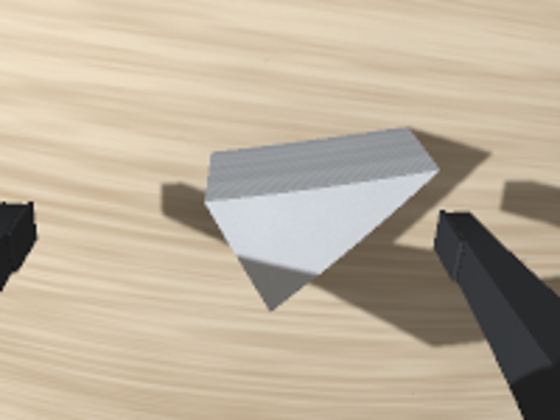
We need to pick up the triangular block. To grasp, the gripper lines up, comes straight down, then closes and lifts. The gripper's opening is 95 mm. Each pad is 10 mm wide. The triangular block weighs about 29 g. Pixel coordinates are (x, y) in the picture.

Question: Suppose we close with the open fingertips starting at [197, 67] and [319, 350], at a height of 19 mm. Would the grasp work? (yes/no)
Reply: yes
